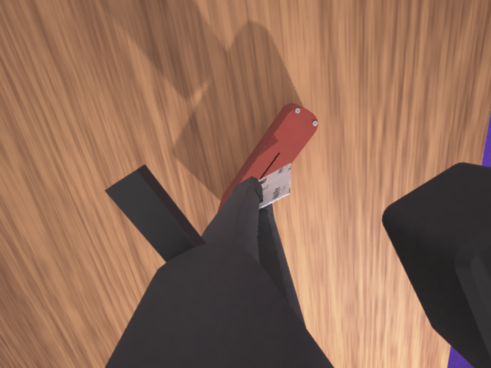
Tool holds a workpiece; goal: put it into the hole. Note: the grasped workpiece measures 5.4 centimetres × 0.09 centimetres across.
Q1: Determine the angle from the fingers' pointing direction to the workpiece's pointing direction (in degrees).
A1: 9

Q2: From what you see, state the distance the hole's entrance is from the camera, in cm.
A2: 25.2 cm

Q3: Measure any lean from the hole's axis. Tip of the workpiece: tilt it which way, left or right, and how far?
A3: 7° to the left

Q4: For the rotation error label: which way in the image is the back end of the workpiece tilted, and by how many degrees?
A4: Left, 7°

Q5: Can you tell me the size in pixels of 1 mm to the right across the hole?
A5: 1.1

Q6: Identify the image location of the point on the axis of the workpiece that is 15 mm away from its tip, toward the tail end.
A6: (262, 182)

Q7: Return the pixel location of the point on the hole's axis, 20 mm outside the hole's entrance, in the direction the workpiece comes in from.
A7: (262, 183)

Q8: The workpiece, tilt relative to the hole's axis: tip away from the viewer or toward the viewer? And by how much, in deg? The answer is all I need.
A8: 5 deg away

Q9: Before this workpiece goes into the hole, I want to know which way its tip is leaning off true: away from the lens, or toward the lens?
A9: Away from the lens

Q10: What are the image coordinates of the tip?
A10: (264, 177)

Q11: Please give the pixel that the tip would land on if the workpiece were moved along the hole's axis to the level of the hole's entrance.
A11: (263, 173)

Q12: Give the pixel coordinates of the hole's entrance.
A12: (262, 176)

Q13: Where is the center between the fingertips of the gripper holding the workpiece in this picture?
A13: (253, 196)

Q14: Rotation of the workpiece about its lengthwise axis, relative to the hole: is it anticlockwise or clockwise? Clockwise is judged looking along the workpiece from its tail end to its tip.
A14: Clockwise

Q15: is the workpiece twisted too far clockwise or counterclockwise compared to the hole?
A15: clockwise

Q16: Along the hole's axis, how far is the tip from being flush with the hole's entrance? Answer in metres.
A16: Hard to tell at this size: about 0.0000 to 0.0160 m. A closer look would help.

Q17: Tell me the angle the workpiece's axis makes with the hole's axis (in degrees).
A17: 9
